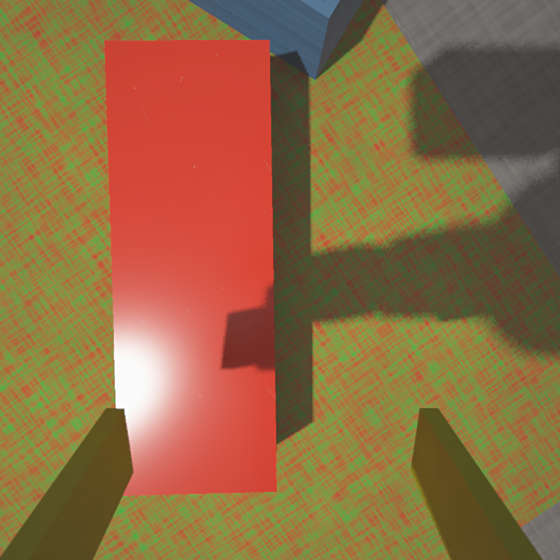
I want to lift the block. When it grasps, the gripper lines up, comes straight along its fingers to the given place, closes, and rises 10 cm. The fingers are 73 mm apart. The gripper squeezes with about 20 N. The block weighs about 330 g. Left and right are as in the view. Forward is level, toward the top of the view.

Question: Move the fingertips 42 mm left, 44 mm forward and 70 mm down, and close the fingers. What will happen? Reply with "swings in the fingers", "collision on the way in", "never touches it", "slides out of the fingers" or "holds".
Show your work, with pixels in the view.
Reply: Open fingertips: (97, 266) and (261, 267)
Their height above the table: 11 mm
Way in: a finger hits the block at (269, 310).
Answer: collision on the way in

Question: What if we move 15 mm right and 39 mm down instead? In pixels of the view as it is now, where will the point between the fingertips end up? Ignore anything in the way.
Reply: (315, 387)

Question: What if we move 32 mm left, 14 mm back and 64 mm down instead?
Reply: (201, 399)
